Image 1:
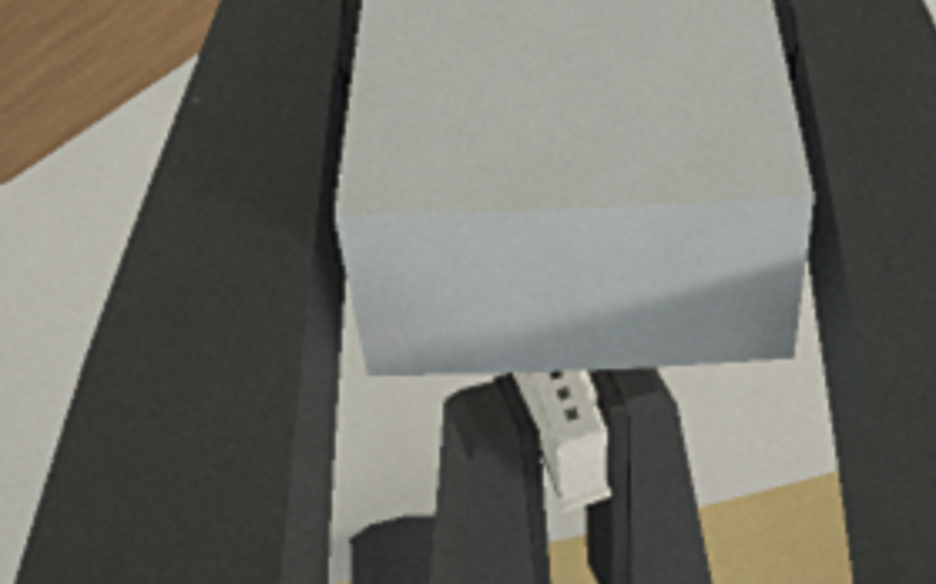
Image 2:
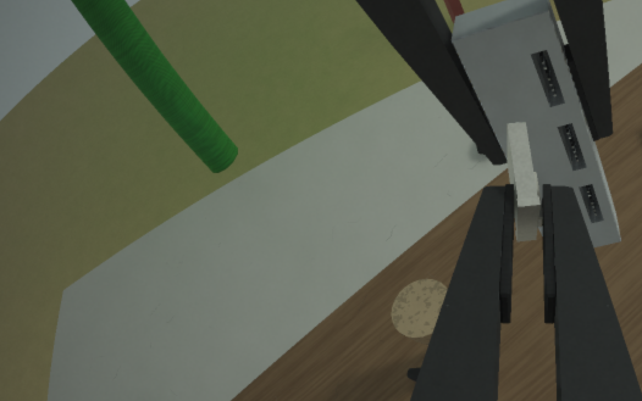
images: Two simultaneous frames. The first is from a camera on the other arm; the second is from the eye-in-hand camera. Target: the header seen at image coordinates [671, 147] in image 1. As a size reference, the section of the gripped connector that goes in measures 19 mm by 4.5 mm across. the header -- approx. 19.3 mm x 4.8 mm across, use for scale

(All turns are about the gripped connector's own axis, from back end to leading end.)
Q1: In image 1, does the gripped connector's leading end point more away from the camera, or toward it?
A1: Toward
